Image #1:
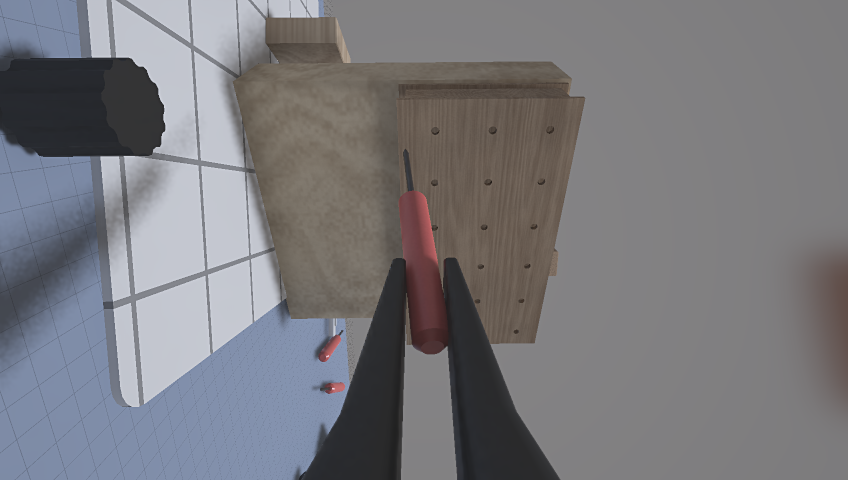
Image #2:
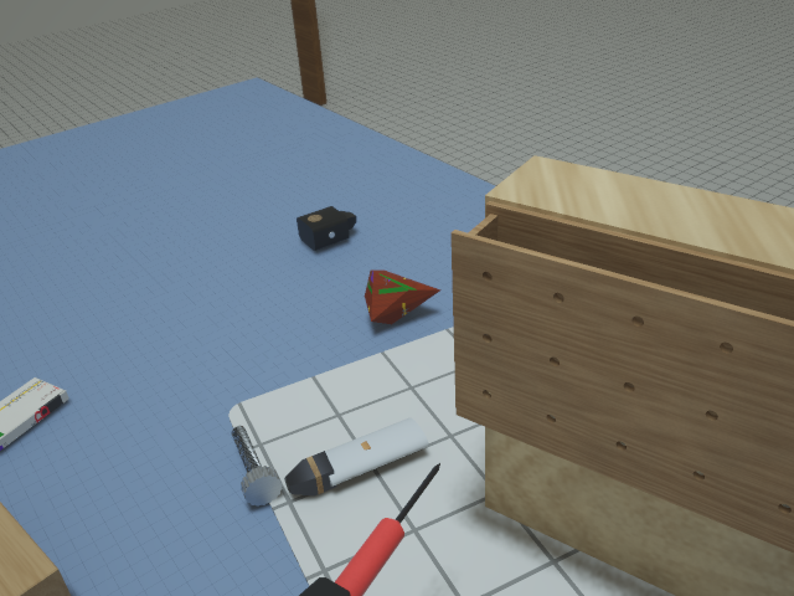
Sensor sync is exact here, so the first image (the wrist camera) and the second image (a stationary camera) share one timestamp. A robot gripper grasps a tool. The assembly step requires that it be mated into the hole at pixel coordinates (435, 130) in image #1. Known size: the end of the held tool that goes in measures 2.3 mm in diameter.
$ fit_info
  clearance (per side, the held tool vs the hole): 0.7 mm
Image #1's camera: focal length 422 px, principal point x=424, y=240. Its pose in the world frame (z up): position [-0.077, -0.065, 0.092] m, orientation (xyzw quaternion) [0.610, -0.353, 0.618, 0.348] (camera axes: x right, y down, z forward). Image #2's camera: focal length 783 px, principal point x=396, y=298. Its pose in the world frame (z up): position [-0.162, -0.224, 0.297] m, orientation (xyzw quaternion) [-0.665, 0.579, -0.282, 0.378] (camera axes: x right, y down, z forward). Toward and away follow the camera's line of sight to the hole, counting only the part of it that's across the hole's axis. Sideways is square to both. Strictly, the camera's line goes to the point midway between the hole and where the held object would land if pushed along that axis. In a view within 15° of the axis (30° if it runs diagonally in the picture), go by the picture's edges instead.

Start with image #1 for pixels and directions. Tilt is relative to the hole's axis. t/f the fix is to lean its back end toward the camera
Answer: true
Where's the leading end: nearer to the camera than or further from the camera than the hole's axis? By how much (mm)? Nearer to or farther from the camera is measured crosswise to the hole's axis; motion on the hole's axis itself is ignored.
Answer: nearer, 3.3 mm
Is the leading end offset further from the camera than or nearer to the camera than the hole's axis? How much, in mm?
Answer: nearer, 3.3 mm
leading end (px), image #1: x=405, y=149
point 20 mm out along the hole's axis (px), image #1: x=436, y=147
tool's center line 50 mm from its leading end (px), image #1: x=416, y=227
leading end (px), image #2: x=440, y=463
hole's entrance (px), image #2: x=487, y=394
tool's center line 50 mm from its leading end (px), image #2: x=371, y=557
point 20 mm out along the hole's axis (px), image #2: x=459, y=425
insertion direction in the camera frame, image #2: [0.57, -0.49, 0.66]
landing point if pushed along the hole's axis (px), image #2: x=479, y=416
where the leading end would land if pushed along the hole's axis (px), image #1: x=406, y=124
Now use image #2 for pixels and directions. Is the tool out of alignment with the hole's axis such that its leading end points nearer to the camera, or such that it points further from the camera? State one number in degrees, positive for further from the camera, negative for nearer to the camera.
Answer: 8
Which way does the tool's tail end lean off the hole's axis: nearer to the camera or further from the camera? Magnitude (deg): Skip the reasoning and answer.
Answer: nearer, 8°
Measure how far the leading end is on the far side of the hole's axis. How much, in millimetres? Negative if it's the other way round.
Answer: 13.0
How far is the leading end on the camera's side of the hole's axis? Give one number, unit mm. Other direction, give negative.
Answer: -13.0
